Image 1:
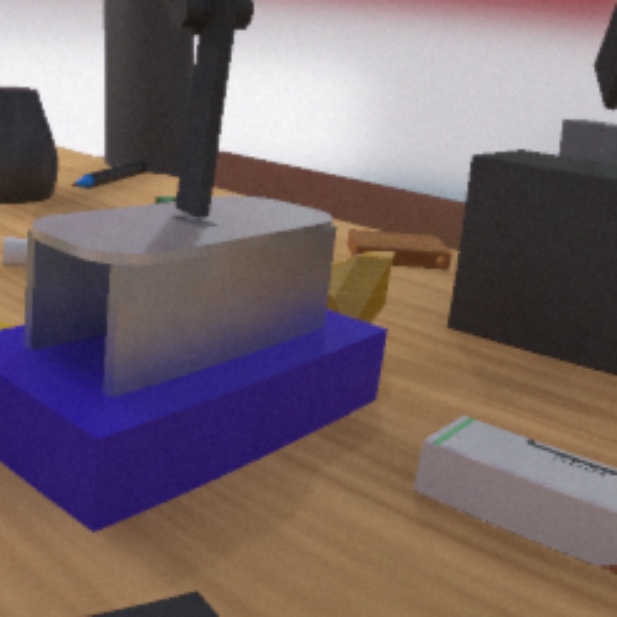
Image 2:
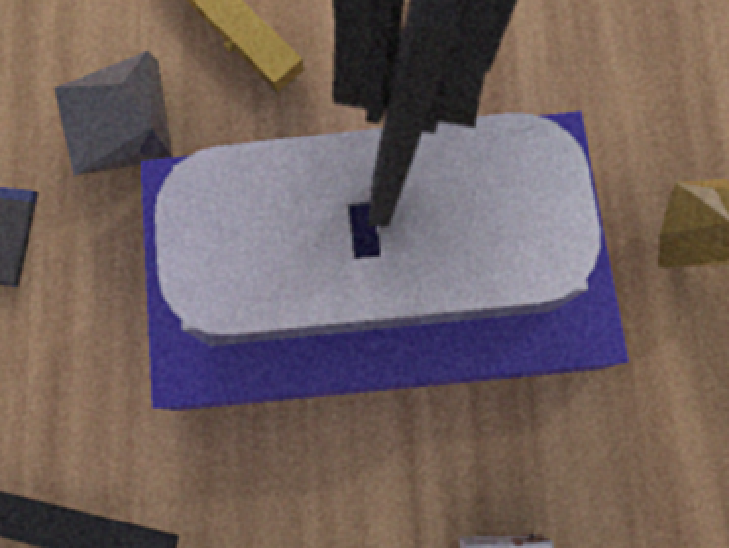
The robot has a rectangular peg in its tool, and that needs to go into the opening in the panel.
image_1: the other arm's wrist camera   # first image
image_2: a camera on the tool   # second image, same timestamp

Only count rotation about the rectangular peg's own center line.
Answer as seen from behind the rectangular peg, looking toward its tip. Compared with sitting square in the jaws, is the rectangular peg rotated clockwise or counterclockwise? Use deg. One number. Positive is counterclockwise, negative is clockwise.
8
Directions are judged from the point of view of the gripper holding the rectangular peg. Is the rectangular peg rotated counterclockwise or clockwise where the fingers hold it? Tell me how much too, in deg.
counterclockwise, 8°
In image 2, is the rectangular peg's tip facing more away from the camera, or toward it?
away
